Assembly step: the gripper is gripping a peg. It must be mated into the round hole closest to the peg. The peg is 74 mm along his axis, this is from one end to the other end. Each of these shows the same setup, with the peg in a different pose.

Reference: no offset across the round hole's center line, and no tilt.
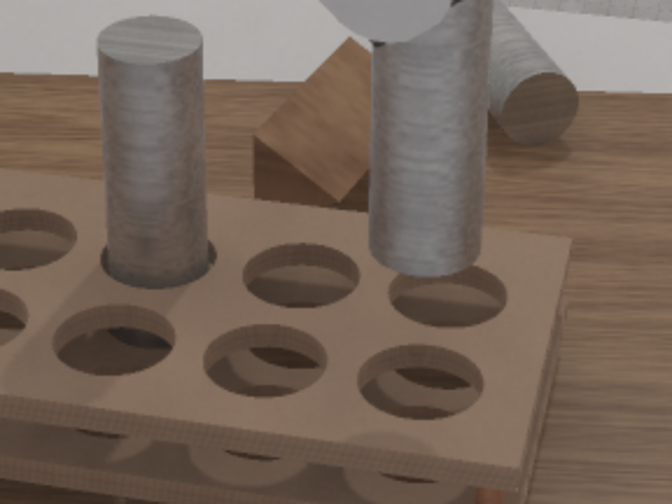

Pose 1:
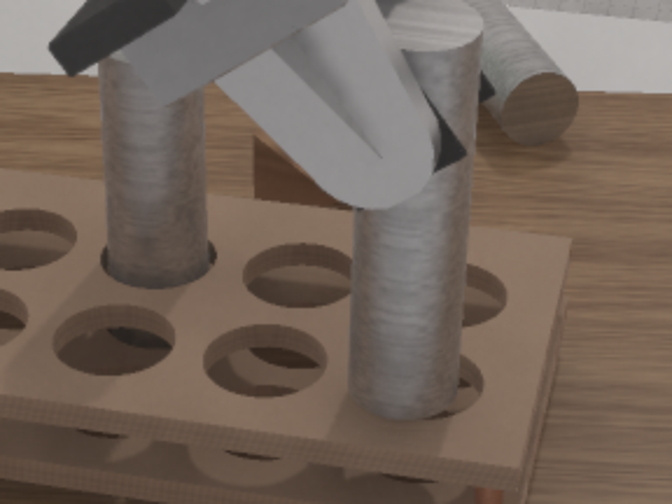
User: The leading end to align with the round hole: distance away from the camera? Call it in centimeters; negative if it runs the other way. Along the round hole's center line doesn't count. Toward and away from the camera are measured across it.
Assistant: 0.47

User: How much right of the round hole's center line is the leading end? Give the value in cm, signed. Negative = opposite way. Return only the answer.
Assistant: -0.32

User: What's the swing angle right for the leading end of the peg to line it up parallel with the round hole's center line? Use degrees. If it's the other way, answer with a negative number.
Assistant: 1

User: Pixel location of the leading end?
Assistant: [402, 385]

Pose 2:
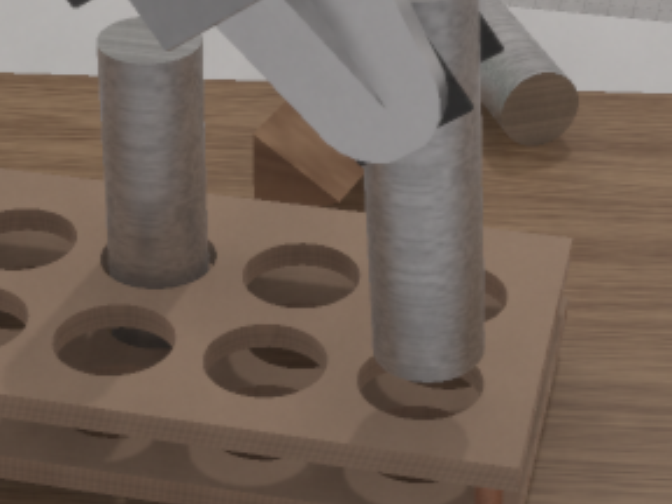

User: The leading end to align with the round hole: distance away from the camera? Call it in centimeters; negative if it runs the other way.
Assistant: 0.65

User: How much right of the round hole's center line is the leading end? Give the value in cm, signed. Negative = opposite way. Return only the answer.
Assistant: 0.13

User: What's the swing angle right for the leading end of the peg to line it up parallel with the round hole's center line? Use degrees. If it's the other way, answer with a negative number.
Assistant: -3

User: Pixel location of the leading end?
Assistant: [428, 347]

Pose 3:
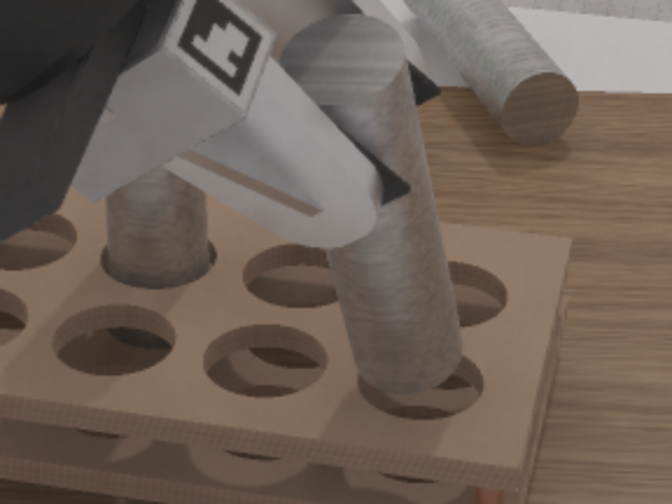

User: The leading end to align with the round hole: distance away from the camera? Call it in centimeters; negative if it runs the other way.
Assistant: 0.17

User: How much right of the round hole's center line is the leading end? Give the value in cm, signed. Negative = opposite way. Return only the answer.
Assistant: -0.23

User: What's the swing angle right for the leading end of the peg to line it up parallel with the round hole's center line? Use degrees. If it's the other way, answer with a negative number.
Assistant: -9

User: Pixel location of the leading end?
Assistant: [408, 349]

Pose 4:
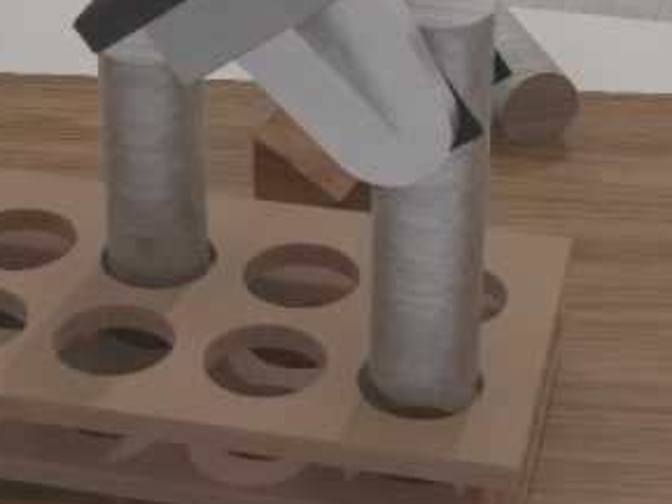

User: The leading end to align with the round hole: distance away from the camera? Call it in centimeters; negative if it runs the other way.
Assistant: 0.07

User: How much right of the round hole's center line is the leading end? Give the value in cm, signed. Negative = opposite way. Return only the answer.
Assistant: 0.05

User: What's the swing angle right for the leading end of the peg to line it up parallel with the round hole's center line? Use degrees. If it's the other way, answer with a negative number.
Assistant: 0

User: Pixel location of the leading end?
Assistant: [423, 369]

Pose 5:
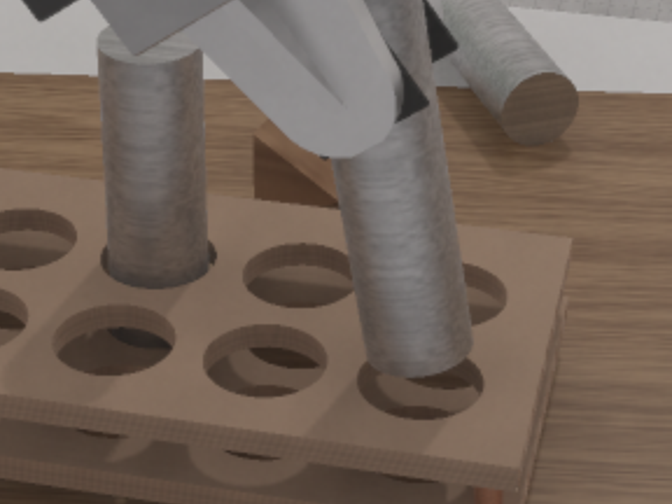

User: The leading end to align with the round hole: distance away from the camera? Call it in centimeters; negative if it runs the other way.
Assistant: -0.35

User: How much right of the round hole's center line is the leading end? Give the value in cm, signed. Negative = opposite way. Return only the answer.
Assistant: -0.04

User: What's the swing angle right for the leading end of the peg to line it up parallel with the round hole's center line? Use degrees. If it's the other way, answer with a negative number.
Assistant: -9

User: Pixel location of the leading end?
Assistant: [419, 346]
